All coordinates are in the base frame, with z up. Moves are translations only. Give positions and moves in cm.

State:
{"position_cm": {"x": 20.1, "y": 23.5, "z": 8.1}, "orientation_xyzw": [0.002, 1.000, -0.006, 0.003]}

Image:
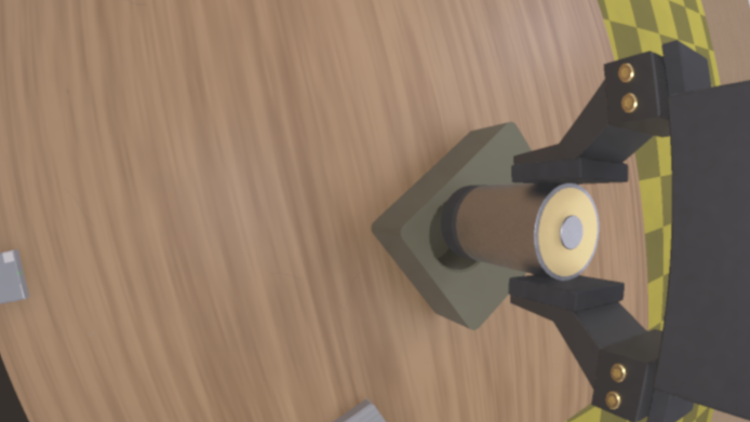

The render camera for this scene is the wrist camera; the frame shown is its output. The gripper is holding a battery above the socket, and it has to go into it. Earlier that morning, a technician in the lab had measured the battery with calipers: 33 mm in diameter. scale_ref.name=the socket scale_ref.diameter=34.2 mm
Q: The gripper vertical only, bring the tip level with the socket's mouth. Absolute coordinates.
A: {"x": 20.1, "y": 23.5, "z": 7.3}
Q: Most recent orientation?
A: [0.002, 1.000, -0.006, 0.003]
